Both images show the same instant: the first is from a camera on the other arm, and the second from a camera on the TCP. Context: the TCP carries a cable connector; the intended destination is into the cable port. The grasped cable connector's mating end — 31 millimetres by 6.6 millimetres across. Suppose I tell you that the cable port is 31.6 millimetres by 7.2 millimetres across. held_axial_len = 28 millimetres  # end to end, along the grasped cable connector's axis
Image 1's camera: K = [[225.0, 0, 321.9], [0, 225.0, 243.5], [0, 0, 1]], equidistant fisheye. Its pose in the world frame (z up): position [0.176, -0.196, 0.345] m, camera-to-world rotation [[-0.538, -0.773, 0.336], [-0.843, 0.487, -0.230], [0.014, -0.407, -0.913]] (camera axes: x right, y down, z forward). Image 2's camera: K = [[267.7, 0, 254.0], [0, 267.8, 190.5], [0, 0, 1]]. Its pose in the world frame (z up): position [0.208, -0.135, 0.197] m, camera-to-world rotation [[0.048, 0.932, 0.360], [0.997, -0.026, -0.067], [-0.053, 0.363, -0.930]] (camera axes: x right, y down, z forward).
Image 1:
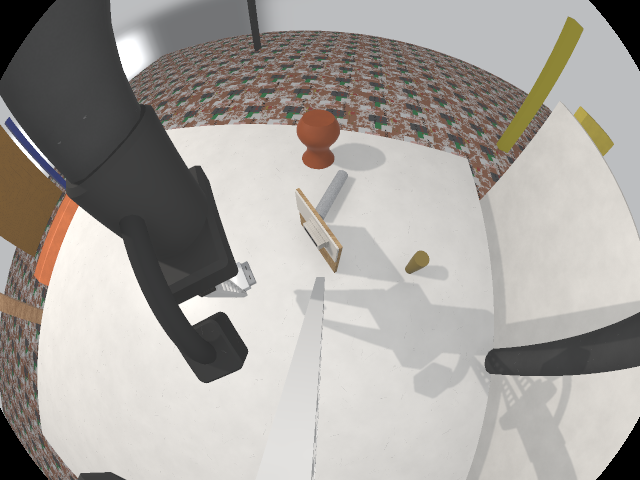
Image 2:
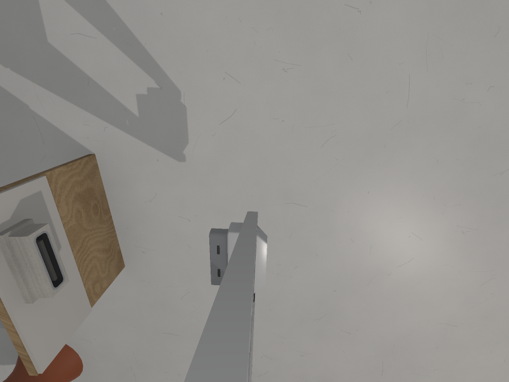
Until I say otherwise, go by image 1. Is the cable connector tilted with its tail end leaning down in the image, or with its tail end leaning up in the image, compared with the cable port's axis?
up
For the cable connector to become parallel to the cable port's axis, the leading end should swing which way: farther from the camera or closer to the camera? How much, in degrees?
2° farther
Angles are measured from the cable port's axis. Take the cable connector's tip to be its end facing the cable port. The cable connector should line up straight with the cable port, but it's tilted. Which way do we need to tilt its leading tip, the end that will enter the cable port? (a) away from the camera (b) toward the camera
a
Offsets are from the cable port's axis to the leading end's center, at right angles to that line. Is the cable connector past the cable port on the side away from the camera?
No
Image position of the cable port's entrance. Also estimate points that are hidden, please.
[310, 236]
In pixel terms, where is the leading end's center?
[251, 271]
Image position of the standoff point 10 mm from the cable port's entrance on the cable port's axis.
[304, 240]
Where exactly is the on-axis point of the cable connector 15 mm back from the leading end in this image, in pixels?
[241, 277]
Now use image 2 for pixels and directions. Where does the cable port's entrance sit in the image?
[50, 260]
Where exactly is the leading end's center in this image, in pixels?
[211, 257]
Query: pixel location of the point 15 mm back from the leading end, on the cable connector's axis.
[240, 258]
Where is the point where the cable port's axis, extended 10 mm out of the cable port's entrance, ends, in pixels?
[68, 260]
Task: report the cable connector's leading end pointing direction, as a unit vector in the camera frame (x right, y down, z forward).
[-1.00, -0.04, 0.04]
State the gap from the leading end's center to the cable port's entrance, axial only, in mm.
87.8
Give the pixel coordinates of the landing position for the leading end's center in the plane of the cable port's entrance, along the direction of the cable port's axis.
[47, 258]
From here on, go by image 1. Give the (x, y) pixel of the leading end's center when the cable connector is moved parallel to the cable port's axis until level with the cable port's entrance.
[311, 237]
